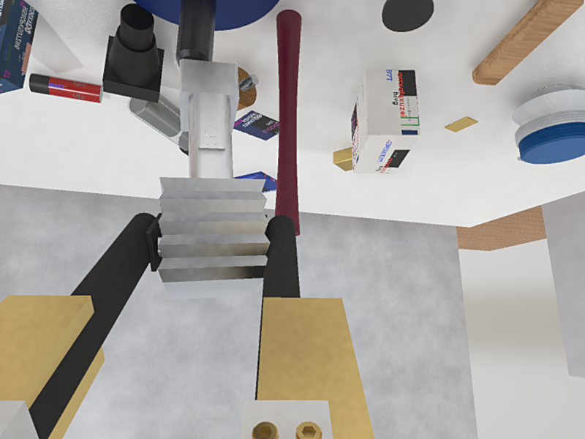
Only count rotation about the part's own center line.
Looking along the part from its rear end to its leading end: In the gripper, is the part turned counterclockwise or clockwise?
Clockwise

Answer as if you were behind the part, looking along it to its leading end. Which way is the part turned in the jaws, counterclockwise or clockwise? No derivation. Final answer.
Clockwise

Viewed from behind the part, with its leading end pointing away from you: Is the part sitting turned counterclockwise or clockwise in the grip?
Clockwise

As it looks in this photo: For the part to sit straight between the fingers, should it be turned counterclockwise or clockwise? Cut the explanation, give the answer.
Counterclockwise

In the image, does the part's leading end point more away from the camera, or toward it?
Away
